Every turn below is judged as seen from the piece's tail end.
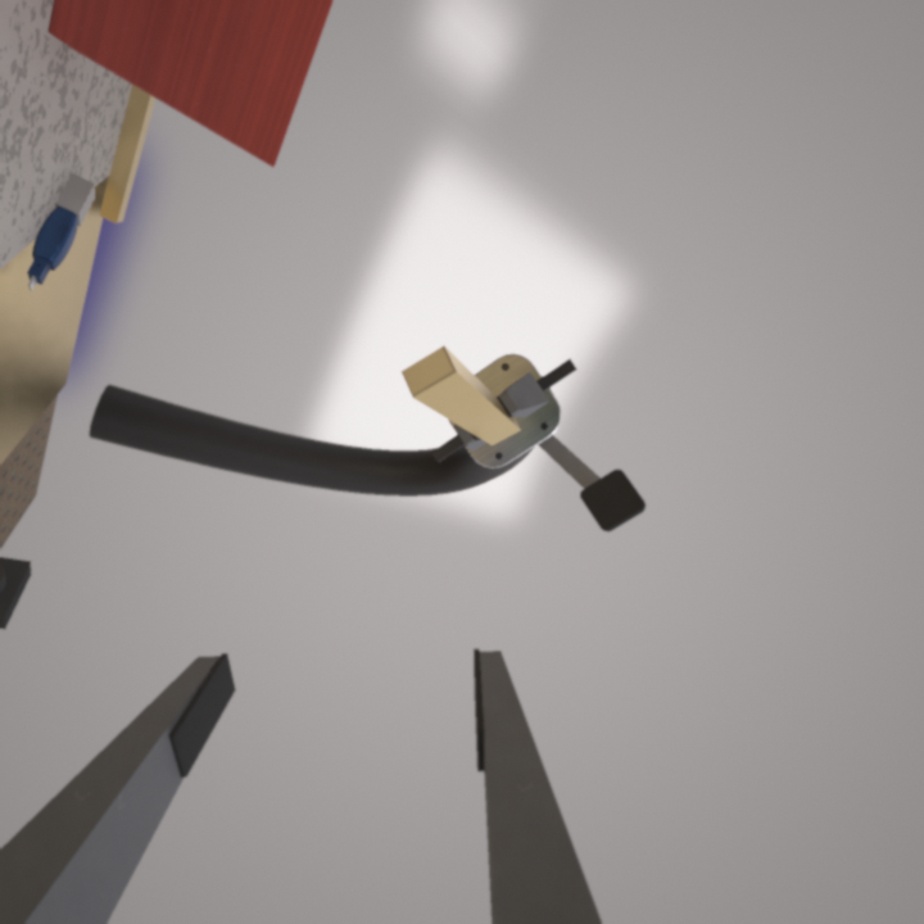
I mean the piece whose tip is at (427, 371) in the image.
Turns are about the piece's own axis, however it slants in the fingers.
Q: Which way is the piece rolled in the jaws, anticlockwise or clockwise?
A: Anticlockwise
